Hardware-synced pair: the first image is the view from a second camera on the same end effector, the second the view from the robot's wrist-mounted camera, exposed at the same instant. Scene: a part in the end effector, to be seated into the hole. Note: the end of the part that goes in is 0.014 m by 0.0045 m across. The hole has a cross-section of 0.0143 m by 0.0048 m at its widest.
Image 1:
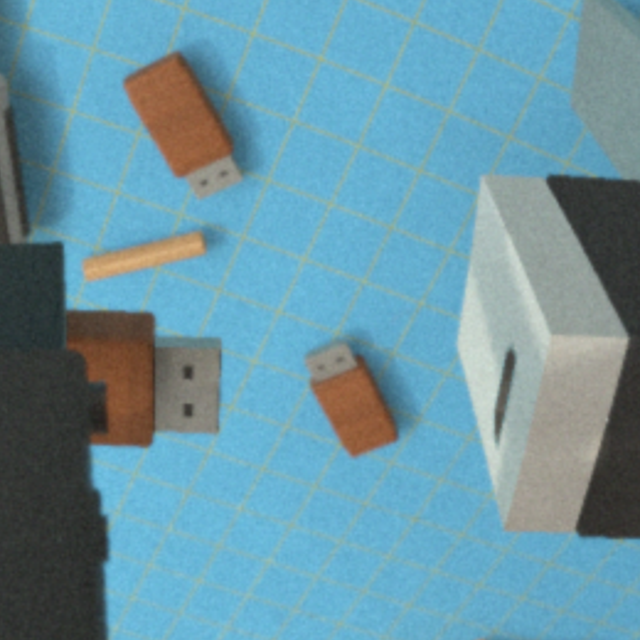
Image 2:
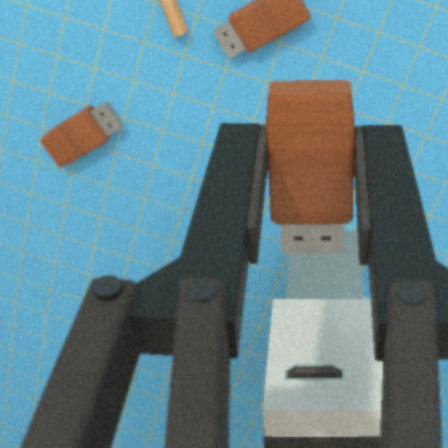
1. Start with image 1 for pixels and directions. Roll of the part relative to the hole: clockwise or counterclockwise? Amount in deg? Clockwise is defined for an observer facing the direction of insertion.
0°

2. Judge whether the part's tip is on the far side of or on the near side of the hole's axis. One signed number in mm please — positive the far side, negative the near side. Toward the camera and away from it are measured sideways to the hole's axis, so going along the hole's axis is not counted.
0.1

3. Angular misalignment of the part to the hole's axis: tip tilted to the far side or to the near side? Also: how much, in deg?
0°

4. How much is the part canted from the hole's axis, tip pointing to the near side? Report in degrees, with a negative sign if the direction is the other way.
0

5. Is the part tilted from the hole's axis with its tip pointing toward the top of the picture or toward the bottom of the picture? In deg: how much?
0°
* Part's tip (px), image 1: (220, 383)
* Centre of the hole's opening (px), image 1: (504, 393)
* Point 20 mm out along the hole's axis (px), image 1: (361, 387)
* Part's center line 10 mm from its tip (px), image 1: (147, 380)
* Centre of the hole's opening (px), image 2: (314, 372)
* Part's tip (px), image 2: (312, 248)
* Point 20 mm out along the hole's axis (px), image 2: (313, 313)
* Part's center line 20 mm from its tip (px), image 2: (311, 171)
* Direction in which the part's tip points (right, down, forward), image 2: [0.01, 0.91, 0.42]
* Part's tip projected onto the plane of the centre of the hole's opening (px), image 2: (314, 372)
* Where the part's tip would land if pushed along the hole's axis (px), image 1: (503, 393)
